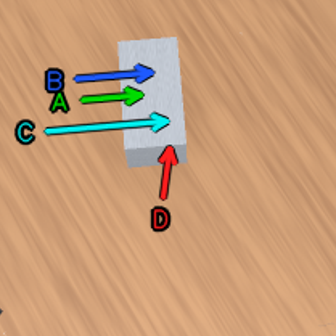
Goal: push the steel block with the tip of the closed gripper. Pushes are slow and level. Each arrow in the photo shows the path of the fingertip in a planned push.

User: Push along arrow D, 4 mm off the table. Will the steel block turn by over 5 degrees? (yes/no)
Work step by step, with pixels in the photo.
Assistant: The push goes from [163, 197] to [169, 148].
In the photo, it goes mostly up.
The center of mass is at [152, 102]. Projected to the push's height, it's at [153, 110].
The push's line passes right of the center of mass.
Pushing up, right of the center of mass, turns it counterclockwise.
Answer: yes
